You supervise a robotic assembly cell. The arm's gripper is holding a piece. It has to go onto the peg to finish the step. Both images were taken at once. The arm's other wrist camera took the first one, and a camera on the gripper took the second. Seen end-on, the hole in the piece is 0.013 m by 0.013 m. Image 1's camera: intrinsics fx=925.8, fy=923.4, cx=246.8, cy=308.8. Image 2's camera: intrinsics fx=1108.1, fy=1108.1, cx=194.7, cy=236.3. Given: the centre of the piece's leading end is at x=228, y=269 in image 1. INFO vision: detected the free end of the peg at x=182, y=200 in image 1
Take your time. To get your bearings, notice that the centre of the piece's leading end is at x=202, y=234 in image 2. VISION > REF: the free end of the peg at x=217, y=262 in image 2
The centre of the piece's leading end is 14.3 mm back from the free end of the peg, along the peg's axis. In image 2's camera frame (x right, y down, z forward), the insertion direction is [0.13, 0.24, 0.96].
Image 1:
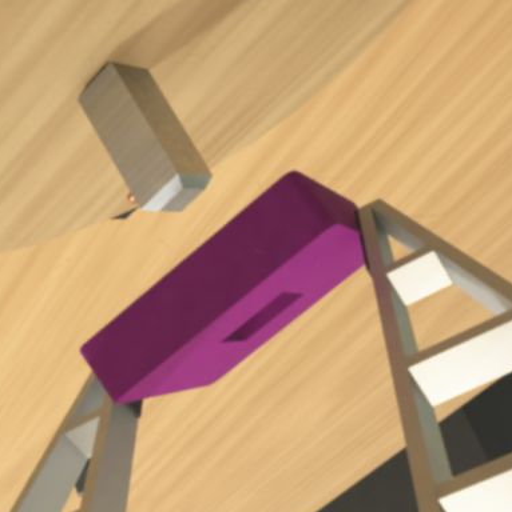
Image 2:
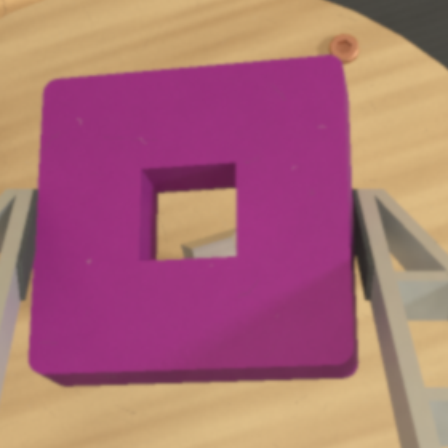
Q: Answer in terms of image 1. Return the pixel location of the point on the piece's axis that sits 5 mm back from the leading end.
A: x=246, y=293

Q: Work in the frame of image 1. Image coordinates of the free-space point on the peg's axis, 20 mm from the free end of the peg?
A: x=241, y=299

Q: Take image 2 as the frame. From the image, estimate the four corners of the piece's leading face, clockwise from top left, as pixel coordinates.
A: x=65, y=108, x=348, y=84, x=359, y=378, x=51, y=387

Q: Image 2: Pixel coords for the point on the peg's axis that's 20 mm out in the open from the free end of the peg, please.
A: x=200, y=230

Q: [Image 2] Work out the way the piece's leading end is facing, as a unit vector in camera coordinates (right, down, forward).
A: [0.21, 0.30, 0.93]

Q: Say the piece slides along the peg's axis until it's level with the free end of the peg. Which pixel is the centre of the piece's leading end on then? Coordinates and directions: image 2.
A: x=214, y=256

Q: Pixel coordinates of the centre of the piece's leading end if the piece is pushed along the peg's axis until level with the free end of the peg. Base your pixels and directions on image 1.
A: x=186, y=199

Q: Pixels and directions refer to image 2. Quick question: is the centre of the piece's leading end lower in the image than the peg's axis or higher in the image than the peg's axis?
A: higher

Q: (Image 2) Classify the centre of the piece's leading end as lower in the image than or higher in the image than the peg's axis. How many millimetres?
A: higher, 1 mm

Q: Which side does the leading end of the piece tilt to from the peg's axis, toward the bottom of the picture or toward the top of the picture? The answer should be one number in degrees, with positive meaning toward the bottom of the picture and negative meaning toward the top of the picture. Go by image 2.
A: 4

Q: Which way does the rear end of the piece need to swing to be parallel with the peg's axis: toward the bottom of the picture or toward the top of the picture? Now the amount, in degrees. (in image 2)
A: down, 4°

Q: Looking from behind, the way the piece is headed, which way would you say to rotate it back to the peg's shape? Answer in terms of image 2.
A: Counterclockwise.

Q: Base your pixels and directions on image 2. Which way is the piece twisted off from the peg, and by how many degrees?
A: Clockwise, 15°

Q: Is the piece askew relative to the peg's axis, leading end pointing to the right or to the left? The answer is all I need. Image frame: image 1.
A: left

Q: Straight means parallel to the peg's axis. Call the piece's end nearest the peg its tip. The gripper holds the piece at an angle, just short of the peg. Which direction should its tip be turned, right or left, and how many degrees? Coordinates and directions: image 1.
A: Right, 5 degrees
